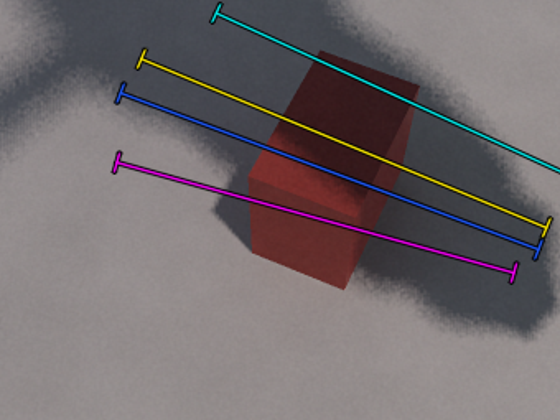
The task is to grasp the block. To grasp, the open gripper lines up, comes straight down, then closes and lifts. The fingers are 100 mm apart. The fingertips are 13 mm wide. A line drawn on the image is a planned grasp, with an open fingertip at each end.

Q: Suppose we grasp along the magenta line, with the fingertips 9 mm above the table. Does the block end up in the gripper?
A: Yes
